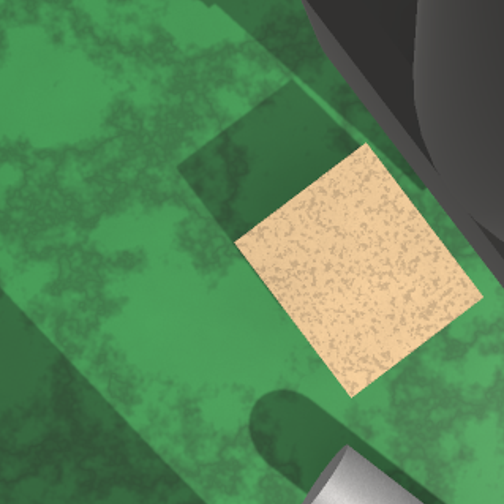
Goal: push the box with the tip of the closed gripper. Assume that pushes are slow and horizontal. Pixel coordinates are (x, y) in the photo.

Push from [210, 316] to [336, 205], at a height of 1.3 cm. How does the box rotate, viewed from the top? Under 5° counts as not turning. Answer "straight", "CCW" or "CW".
CW
